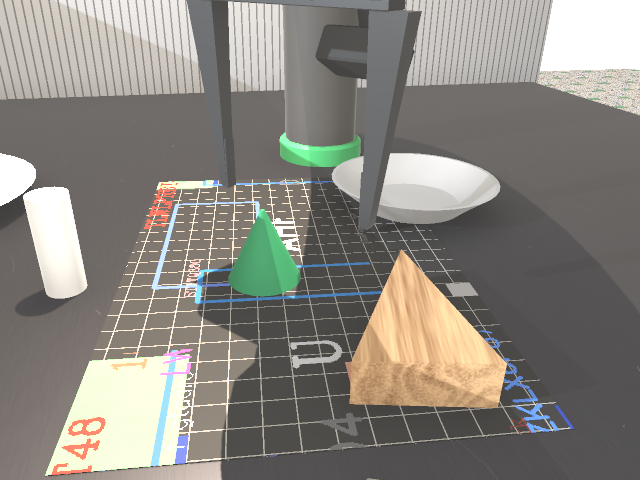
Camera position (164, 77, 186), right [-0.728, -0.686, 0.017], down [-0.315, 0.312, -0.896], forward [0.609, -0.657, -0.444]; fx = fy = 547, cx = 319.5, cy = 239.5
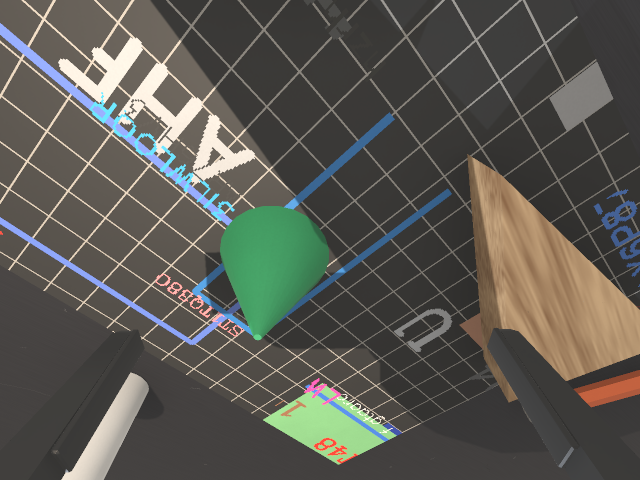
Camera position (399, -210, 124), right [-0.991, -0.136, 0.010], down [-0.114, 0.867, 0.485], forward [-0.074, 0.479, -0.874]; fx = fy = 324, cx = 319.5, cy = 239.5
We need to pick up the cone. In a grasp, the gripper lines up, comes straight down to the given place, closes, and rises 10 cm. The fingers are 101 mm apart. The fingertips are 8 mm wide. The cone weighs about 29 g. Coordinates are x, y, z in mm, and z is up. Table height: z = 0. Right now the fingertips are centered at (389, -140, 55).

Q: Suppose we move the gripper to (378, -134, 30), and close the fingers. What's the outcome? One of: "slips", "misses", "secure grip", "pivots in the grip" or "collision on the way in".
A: secure grip

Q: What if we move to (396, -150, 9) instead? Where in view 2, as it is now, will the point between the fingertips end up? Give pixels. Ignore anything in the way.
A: (303, 231)

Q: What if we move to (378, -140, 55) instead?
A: (357, 341)

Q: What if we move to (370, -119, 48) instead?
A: (363, 369)
